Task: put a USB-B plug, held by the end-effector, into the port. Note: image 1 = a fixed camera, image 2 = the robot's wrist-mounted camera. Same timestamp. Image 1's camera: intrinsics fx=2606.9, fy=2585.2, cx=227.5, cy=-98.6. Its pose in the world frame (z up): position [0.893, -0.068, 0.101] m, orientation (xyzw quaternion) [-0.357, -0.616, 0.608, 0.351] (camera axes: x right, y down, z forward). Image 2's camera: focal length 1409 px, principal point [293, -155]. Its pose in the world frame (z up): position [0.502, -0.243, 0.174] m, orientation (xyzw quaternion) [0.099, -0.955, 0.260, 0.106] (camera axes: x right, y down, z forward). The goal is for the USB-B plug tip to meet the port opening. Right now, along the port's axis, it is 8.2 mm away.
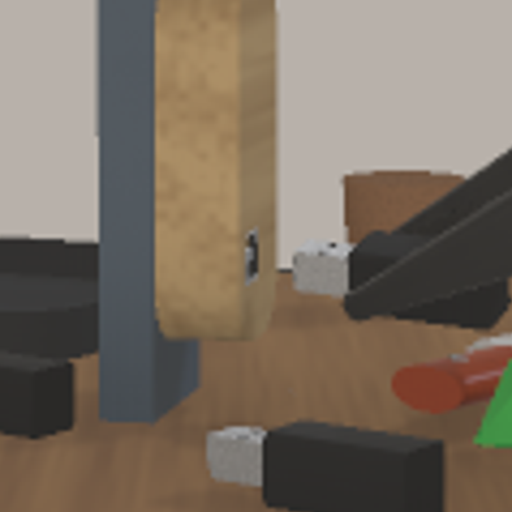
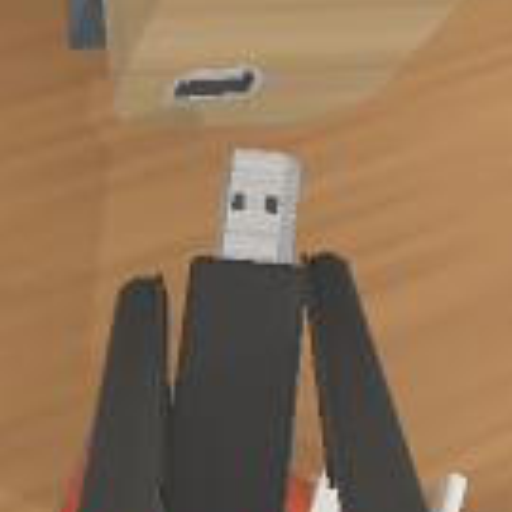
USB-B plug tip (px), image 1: [301, 263]
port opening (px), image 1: [252, 255]
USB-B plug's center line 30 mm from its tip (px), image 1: [453, 283]
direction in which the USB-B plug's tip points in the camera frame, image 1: [-0.89, -0.05, 0.45]
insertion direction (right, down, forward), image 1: [-0.97, 0.00, 0.24]
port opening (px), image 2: [216, 83]
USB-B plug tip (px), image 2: [262, 159]
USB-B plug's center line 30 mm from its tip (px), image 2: [229, 457]
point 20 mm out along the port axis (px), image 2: [238, 269]
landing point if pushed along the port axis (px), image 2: [253, 86]
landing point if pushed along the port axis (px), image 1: [257, 261]
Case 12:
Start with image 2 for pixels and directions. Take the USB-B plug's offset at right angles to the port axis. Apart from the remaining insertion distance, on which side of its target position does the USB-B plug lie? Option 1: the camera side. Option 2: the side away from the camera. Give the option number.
2
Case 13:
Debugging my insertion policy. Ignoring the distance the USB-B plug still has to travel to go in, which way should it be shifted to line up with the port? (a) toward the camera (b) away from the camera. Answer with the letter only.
a
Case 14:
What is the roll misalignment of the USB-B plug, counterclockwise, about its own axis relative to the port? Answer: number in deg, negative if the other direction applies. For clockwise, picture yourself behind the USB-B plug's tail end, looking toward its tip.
+16
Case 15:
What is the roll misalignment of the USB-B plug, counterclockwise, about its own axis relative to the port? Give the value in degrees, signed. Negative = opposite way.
+16
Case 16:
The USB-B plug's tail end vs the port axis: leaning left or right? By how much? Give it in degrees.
left, 14 degrees
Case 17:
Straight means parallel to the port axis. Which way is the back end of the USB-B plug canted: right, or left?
It's canted left.
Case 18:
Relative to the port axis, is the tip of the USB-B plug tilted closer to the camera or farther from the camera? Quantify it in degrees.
farther, 1 degree
